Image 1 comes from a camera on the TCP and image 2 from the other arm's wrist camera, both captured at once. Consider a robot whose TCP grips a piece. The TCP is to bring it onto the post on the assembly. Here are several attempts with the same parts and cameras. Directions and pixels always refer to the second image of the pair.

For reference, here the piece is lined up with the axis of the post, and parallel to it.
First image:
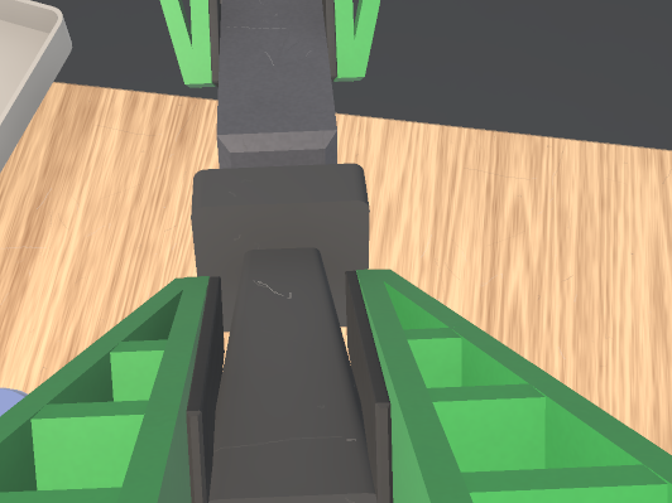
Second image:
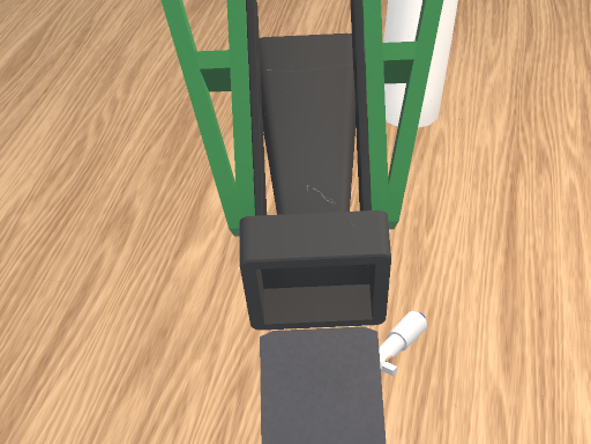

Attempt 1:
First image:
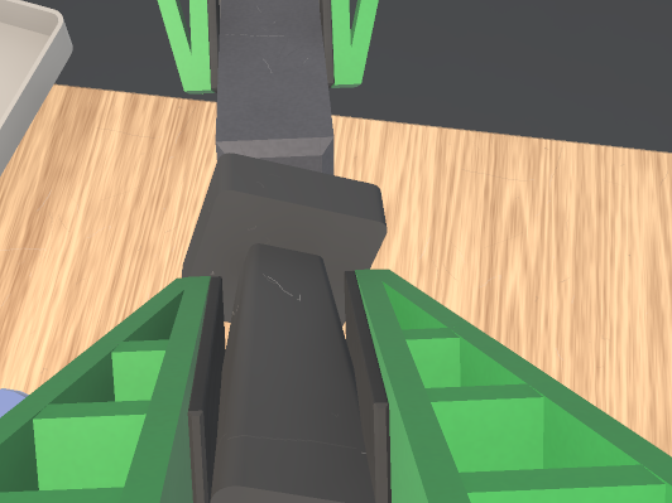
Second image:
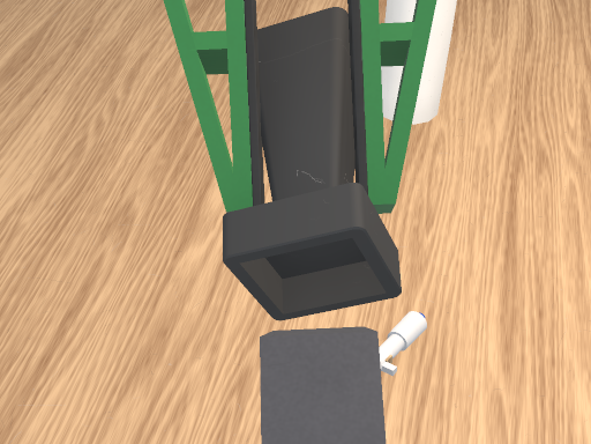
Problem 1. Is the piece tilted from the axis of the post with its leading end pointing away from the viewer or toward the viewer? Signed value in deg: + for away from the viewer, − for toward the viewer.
0.0
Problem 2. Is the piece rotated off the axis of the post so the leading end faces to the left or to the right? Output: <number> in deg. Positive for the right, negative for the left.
0.0
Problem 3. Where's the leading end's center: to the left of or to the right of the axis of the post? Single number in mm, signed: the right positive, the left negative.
0
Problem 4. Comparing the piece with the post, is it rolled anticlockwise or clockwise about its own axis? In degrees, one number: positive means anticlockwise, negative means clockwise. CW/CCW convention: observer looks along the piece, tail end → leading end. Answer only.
-18.5
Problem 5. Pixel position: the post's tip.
(319, 348)

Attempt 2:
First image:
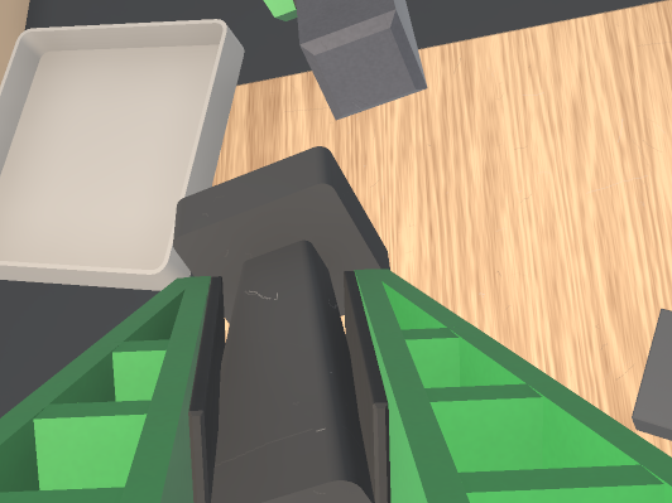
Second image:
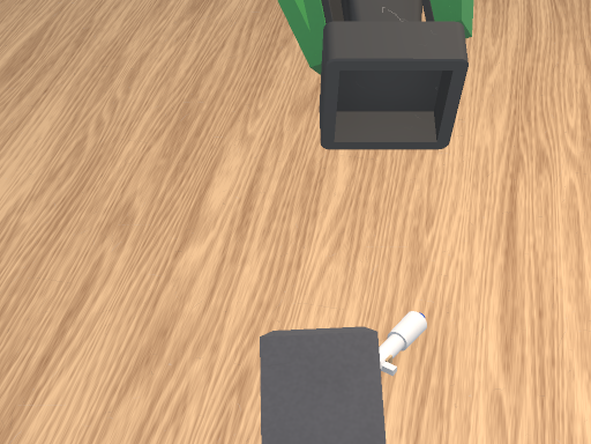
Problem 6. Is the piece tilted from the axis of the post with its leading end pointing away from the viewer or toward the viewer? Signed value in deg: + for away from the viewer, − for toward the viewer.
-0.1
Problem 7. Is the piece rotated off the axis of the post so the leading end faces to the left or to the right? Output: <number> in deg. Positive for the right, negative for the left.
-0.7
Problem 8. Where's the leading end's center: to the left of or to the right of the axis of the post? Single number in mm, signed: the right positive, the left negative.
15
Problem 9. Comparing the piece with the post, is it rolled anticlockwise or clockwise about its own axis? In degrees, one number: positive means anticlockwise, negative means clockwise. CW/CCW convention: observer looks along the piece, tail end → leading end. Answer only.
3.1
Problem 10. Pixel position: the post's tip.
(319, 348)
